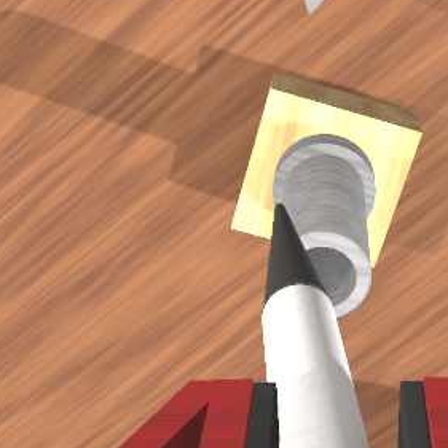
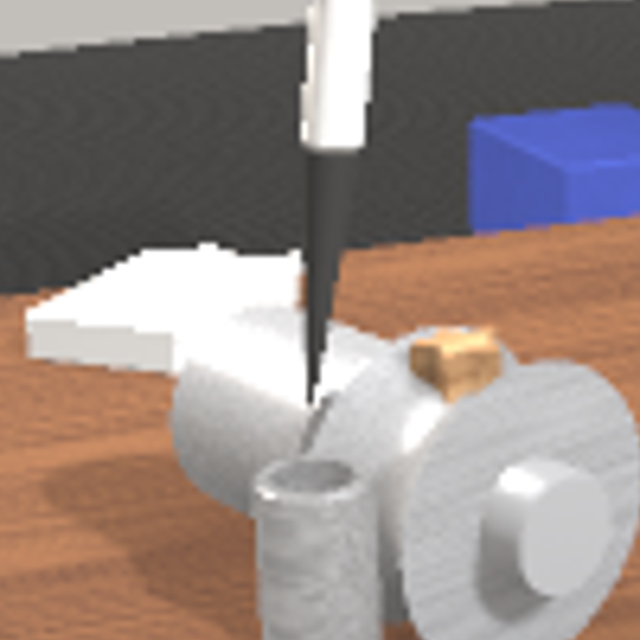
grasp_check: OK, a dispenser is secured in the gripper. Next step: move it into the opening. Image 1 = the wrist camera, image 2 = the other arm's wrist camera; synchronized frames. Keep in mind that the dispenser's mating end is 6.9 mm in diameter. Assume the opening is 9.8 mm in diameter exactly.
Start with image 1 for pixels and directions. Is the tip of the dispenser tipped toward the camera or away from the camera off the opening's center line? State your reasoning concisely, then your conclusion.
If it were straight, the dispenser would be seen about 23° from end-on
It's seen about 20° from end-on
Its back end leans 23 - 20 = 3° toward the camera, so its tip points away from the camera
Answer: away

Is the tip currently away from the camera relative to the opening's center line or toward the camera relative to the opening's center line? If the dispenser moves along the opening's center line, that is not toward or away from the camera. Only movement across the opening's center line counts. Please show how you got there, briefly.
Image 1: tip at [279, 208], opening at [321, 278]
Image 2: tip at [309, 403], opening at [313, 476]
Let g be the gap along the axis, d the offset away from image 1's camera, and s the offset to the right in image 1
s ≈ -6.4 mm
In image 1 it looks -9.0 mm out along the axis: 0.47 g + 0.88 d + 0.05 s = -9.0
In image 2 it looks 8.7 mm out along the axis: 0.93 g - 0.32 d - 0.18 s = 8.7
Solving: g = 4.0 mm, d = -12.0 mm
Answer: toward

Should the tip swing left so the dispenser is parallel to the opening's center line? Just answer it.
no

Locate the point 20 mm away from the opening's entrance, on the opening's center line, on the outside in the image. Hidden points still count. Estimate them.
[319, 356]

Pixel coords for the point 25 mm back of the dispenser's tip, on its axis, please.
[293, 288]

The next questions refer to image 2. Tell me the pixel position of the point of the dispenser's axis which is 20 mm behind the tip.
[323, 240]

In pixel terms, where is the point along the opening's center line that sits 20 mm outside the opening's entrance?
[304, 307]

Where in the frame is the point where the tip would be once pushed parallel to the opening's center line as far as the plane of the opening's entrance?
[311, 434]

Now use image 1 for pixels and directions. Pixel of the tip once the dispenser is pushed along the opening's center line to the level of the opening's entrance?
[281, 196]
